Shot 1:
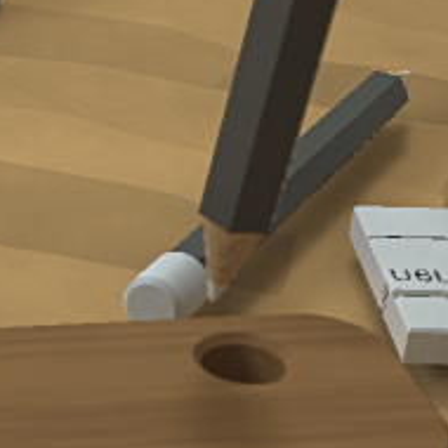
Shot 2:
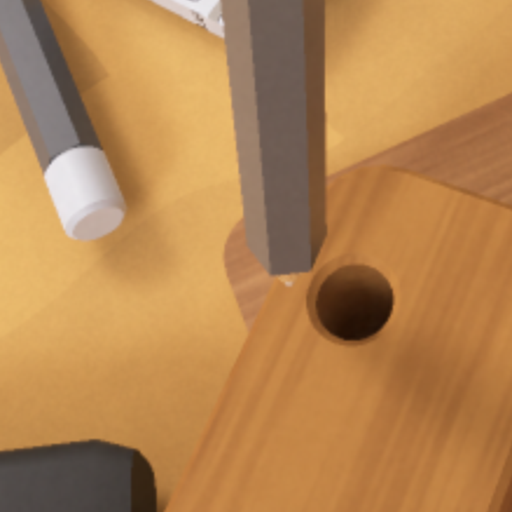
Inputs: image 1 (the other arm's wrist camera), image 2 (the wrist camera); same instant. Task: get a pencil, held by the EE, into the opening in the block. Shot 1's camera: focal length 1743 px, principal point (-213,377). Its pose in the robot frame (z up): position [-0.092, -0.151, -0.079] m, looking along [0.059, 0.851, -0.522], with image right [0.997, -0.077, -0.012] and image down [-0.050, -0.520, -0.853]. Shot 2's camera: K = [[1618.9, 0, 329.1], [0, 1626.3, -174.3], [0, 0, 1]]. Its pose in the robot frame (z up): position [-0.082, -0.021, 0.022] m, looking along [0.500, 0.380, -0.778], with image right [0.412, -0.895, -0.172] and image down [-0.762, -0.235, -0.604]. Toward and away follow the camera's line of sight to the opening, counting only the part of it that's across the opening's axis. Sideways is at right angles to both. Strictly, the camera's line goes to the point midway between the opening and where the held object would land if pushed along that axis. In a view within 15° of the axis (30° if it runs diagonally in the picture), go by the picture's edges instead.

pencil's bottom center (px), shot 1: (213,299)
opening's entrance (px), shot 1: (244,357)
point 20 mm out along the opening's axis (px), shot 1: (263,226)
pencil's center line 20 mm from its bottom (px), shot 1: (246,179)
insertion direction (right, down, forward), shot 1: [0.01, 0.85, 0.52]
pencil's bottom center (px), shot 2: (289,282)
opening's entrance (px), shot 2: (353,298)
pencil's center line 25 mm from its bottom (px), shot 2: (285,208)
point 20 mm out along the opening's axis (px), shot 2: (329,242)
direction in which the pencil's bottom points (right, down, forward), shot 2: [0.00, 0.61, 0.80]
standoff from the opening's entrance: 0.48 cm
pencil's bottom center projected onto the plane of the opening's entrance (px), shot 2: (295,294)
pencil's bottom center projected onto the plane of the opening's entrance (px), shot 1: (209,328)
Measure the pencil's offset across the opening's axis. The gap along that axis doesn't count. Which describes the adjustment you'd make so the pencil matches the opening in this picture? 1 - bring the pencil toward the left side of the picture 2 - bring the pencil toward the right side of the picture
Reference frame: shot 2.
2
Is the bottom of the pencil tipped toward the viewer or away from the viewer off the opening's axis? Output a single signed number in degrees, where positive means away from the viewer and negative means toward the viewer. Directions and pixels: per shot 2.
4
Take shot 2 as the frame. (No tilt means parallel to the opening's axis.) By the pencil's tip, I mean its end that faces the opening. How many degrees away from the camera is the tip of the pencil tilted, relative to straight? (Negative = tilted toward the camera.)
4°
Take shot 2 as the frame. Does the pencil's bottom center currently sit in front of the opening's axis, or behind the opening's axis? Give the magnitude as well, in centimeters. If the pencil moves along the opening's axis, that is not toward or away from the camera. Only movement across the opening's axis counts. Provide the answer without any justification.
0.45 cm behind
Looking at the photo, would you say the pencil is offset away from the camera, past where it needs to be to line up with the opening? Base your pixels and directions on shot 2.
Yes
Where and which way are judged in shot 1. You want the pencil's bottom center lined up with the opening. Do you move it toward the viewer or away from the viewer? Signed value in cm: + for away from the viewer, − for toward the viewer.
-0.68
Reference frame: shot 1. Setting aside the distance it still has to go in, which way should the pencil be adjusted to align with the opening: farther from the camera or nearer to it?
Nearer
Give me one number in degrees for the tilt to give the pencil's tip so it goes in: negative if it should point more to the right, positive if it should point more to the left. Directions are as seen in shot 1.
-6°
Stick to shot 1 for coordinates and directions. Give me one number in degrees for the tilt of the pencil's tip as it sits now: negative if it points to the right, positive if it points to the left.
+6°
